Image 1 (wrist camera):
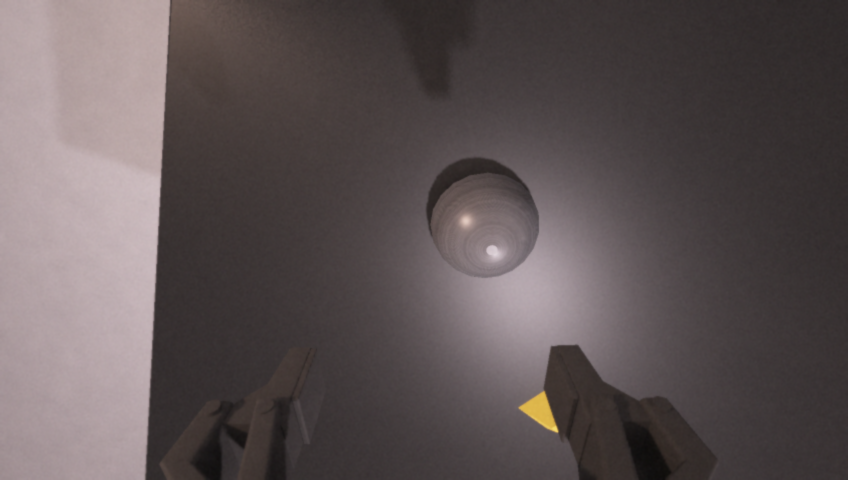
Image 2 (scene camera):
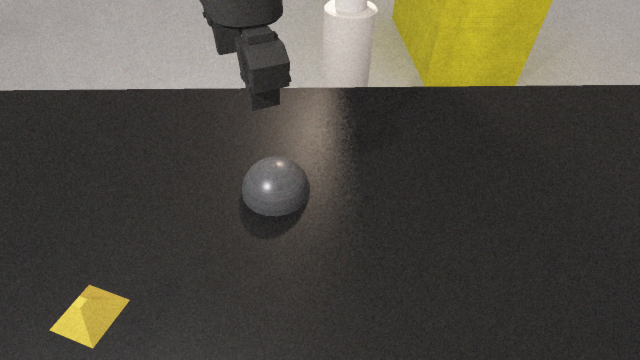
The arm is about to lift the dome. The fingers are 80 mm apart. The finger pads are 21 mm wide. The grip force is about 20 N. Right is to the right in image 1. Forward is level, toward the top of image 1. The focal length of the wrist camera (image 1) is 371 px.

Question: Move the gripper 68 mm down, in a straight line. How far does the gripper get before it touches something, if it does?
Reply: All the way

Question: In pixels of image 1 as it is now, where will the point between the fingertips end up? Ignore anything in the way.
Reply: [431, 268]

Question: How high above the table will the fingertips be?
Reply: 37 mm

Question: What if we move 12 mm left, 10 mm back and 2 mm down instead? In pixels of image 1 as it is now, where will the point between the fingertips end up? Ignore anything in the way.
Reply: [399, 384]

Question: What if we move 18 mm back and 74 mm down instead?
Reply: [431, 289]

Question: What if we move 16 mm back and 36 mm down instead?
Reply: [432, 333]

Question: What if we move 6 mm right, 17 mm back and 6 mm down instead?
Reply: [447, 388]

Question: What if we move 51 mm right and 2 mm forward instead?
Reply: [579, 365]

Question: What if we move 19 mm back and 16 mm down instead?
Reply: [432, 372]
